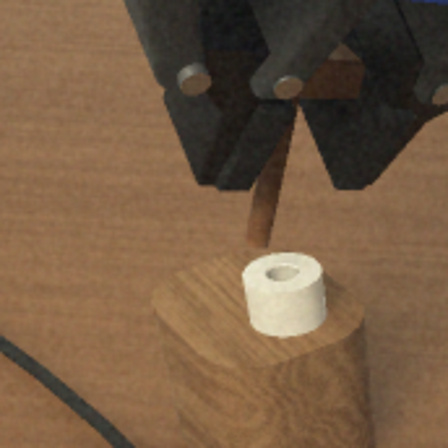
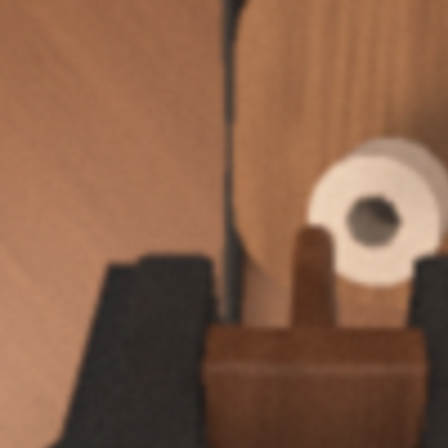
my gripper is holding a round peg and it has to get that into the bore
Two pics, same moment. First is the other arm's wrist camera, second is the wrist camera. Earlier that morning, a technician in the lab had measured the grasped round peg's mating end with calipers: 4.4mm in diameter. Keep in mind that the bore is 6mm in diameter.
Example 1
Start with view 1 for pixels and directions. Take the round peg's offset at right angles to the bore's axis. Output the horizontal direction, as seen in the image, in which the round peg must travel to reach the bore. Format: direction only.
right

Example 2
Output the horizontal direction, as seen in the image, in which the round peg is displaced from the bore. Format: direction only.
left

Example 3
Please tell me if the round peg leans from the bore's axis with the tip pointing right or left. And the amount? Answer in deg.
19° left

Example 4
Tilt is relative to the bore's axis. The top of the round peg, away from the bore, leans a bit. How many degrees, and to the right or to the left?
19° to the right
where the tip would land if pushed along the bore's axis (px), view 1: [262, 281]
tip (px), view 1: [256, 242]
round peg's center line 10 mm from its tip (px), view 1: [267, 191]
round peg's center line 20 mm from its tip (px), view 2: [313, 342]
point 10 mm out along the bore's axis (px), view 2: [350, 247]
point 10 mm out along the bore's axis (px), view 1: [275, 222]
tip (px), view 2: [313, 243]
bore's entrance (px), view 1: [282, 272]
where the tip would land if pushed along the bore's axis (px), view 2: [333, 222]
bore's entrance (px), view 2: [373, 221]

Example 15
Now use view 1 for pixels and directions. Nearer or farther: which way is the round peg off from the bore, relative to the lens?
Nearer

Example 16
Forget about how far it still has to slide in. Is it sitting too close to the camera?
Yes
